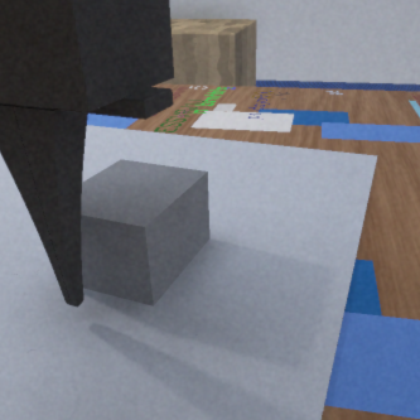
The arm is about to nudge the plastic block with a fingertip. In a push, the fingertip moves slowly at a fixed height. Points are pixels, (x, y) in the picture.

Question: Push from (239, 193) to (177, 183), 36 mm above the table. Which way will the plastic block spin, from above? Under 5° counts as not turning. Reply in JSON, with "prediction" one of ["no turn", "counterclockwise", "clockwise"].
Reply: {"prediction": "counterclockwise"}
